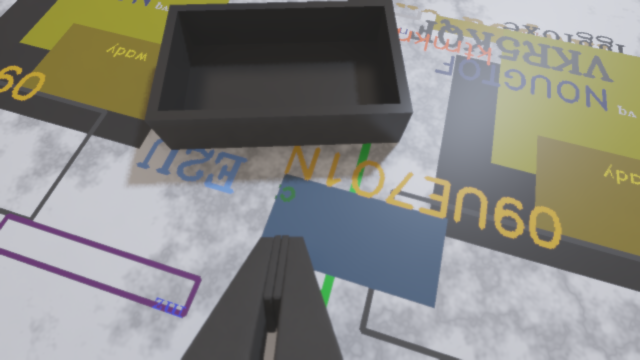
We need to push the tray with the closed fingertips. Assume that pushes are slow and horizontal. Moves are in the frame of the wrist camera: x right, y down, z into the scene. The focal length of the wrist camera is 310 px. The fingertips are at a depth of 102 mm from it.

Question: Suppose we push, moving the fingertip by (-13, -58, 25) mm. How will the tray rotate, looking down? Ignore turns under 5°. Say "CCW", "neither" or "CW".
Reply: CW
